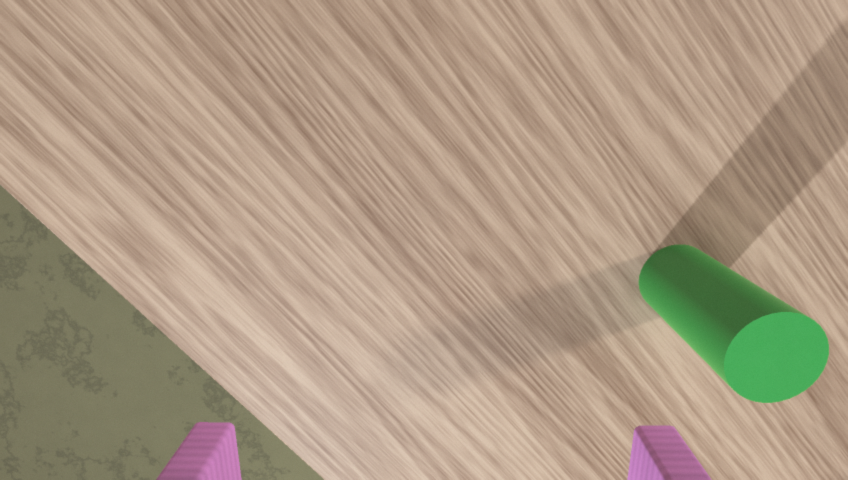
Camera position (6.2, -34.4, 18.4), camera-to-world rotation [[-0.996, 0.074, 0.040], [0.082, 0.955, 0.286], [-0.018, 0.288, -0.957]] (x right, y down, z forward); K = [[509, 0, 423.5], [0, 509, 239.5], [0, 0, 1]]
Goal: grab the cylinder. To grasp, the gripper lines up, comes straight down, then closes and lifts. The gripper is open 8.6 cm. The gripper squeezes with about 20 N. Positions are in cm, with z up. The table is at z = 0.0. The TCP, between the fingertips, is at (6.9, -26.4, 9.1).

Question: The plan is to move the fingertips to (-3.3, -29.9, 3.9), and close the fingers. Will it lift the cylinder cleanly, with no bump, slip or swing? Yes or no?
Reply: No

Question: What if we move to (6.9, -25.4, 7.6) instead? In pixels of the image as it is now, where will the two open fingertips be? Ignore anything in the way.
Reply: (268, 454) and (605, 456)

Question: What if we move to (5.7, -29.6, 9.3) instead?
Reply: (261, 334) and (696, 336)

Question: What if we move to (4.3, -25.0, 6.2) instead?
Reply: (375, 427) and (682, 430)

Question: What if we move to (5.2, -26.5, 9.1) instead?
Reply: (314, 456) and (706, 459)
